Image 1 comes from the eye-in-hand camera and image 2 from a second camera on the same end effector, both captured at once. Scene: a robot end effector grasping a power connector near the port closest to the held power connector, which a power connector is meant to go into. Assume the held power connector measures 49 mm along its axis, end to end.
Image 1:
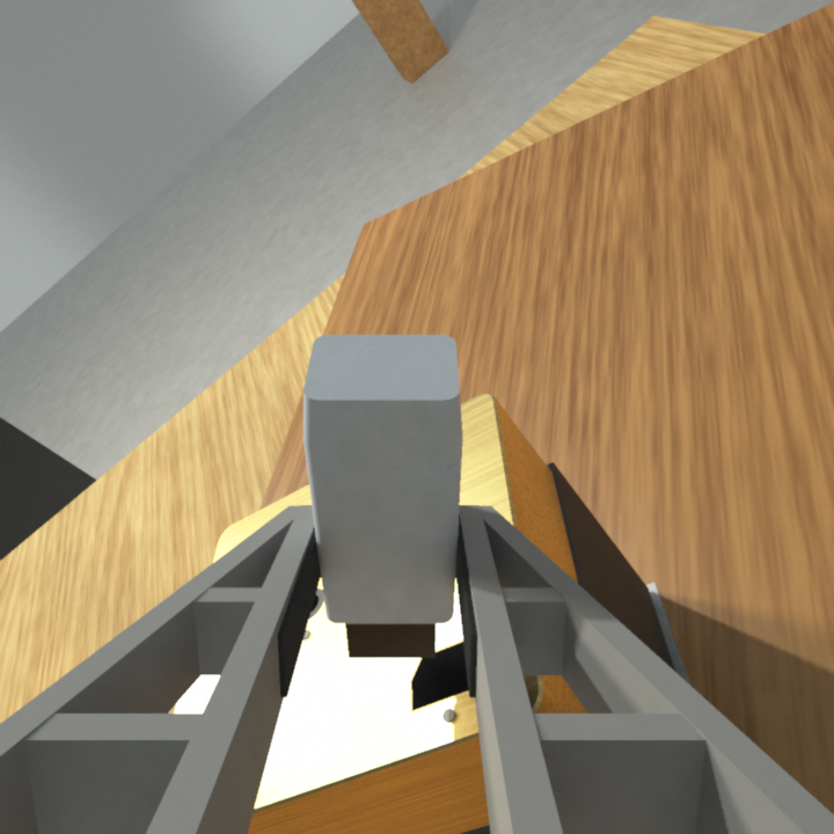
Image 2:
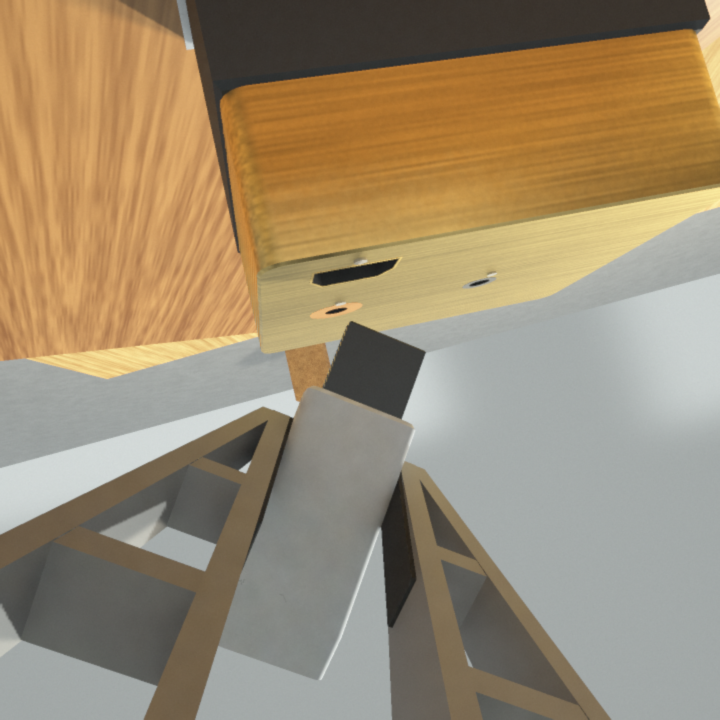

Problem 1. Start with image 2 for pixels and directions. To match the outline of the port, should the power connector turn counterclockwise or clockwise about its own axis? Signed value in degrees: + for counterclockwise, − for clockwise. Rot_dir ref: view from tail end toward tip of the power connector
+0.8
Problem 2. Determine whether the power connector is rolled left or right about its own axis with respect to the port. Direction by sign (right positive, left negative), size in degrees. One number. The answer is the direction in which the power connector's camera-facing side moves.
+0.8
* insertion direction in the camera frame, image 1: [0.56, 0.64, 0.53]
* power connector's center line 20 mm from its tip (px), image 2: [338, 459]
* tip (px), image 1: [392, 635]
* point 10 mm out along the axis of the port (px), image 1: [410, 641]
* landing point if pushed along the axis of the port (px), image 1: [433, 669]
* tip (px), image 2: [383, 339]
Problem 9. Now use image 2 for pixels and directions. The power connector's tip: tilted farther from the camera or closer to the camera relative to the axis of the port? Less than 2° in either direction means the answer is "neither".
farther
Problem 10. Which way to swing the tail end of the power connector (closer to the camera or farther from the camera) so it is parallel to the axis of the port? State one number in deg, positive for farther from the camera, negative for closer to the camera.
+7.3
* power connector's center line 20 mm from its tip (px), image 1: [389, 545]
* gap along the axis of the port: 11.0 mm
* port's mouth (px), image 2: [353, 273]
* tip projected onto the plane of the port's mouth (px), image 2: [367, 273]
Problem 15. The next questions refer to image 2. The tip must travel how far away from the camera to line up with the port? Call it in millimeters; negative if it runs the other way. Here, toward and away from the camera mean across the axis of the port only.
-2.0
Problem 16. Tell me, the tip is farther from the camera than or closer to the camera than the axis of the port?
farther
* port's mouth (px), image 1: [447, 672]
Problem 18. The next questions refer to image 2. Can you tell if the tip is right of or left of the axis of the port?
right
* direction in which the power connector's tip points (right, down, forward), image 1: [0.00, 0.78, 0.62]
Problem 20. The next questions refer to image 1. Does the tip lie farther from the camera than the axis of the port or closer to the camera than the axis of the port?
farther
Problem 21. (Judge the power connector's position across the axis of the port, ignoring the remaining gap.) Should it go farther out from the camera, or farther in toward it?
Farther in toward the camera, 2.8 mm.
